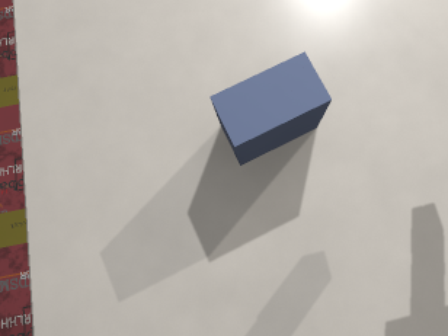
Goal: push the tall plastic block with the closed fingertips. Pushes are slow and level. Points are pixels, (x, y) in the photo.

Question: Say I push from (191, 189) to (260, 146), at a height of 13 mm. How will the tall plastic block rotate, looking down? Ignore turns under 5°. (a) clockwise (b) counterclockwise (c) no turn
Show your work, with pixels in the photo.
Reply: In the photo, it goes mostly right.
The center of mass is at (269, 114). Projected to the push's height, it's at (269, 122).
The push's line passes below the center of mass.
Pushing right, below the center of mass, turns it counterclockwise.
Answer: b
